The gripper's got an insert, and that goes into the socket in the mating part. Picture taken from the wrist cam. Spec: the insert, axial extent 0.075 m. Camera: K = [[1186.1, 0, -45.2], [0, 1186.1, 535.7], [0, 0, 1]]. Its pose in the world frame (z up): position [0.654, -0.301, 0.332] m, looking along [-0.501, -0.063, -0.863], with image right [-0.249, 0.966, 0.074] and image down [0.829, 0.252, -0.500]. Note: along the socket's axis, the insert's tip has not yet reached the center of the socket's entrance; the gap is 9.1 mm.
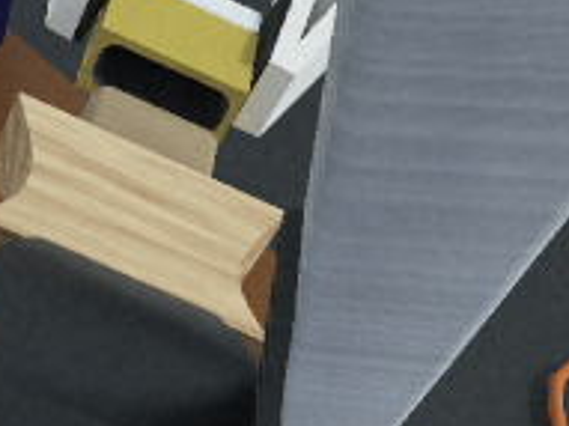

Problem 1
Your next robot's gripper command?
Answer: It's lined up and straight, so push it straight in.
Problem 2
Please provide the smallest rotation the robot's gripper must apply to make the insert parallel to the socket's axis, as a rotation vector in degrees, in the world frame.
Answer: [0, 0, 0]
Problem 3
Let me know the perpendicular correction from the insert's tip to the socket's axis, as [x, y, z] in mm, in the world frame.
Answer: [0.0, 0.0, 0.0]
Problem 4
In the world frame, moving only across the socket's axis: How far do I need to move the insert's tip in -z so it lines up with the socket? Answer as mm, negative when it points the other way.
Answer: 0
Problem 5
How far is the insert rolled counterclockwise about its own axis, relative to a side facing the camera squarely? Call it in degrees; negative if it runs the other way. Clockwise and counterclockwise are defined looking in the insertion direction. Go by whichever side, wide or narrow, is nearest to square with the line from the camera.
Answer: -13
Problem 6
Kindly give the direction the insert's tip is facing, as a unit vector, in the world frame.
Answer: [-0.99, 0.00, -0.15]
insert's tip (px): (151, 124)
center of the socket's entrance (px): (160, 89)
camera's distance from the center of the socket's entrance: 17.8 cm
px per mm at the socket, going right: 7.2
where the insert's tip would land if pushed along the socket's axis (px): (160, 90)
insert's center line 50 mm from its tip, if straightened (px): (89, 371)
